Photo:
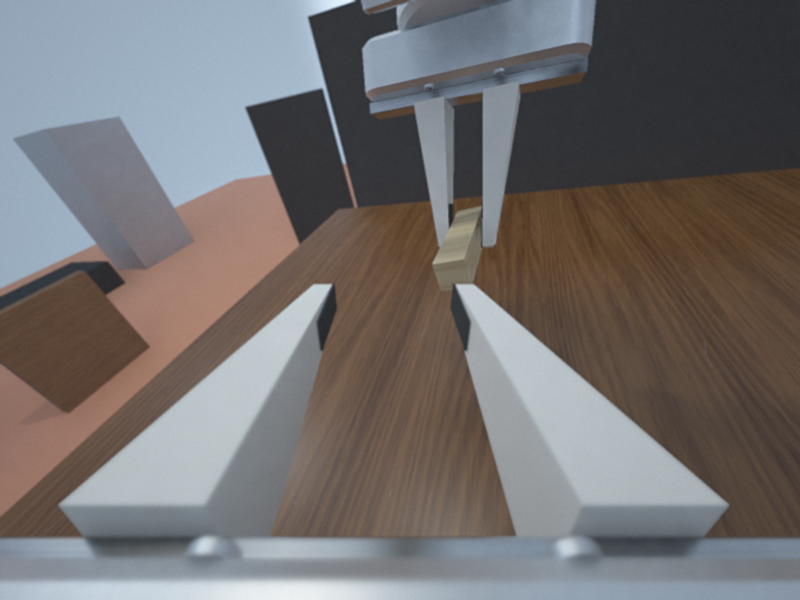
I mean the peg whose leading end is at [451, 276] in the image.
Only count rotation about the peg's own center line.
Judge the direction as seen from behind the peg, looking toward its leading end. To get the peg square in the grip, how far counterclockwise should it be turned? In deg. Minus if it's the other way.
+10
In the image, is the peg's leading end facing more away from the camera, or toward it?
Toward
